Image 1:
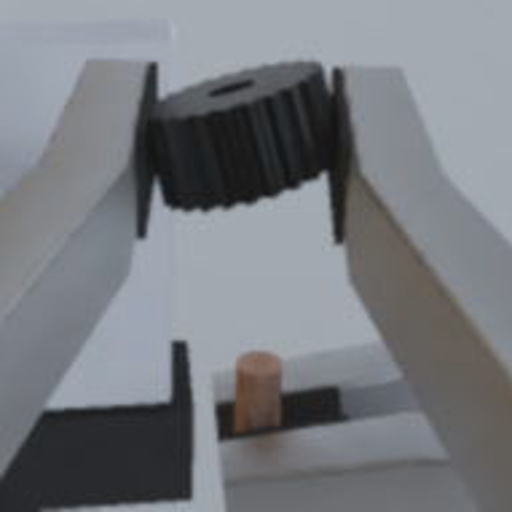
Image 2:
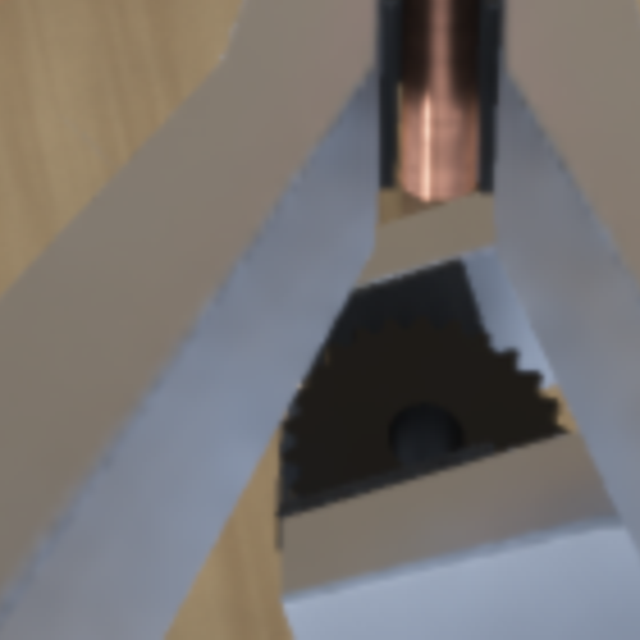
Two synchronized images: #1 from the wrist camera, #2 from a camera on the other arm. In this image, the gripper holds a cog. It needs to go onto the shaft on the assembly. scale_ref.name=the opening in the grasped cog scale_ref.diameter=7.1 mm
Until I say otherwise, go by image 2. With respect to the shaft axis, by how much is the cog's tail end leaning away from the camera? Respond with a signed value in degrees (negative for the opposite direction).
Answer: 16
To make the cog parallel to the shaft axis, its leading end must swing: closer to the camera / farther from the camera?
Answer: Farther
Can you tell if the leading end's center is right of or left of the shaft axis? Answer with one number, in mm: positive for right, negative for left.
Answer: -0.9
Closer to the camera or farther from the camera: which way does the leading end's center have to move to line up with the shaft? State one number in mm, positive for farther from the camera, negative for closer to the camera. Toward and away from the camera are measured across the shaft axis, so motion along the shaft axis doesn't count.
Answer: -1.3
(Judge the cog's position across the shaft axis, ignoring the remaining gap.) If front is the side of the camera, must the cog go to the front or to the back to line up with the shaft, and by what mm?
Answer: To the front, 1.3 mm.
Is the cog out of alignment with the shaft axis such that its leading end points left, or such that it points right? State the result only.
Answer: Right
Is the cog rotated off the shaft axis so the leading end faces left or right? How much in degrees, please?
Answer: Right, 4°
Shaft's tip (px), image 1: (259, 362)
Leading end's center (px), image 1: (254, 175)
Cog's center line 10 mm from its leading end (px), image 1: (236, 106)
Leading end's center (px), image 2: (426, 437)
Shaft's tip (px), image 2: (438, 179)
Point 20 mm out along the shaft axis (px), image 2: (436, 380)
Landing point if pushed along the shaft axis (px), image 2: (429, 171)
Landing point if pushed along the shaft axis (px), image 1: (249, 359)
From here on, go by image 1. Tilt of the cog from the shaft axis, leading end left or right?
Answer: Right
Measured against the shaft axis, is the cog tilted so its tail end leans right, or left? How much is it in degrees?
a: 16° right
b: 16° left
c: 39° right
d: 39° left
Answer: b
